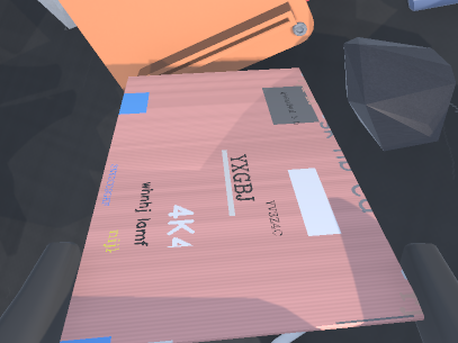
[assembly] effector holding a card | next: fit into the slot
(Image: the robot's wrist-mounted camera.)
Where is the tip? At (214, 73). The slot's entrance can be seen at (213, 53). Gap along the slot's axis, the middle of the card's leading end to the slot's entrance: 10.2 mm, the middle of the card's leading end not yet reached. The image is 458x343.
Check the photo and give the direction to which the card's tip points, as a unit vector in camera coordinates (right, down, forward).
[-0.09, -0.46, 0.88]
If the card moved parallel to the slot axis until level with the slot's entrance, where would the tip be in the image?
(216, 58)
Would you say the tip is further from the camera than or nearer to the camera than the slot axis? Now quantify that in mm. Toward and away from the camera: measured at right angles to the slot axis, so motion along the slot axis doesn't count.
1.8 mm further
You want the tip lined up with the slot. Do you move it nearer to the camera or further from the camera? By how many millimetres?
1.8 mm nearer
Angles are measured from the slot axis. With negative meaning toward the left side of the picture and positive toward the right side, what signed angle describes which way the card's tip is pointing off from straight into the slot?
-5°
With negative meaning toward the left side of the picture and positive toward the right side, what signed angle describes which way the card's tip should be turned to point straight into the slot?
+5°
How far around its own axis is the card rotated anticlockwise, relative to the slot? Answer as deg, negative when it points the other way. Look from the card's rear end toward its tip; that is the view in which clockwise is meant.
-26
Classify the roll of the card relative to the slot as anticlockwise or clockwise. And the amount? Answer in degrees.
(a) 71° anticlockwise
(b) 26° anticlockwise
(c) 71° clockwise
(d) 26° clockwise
d
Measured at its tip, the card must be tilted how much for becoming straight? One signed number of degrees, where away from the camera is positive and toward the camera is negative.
-3°
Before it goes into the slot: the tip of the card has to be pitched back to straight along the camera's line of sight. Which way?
Toward the lens
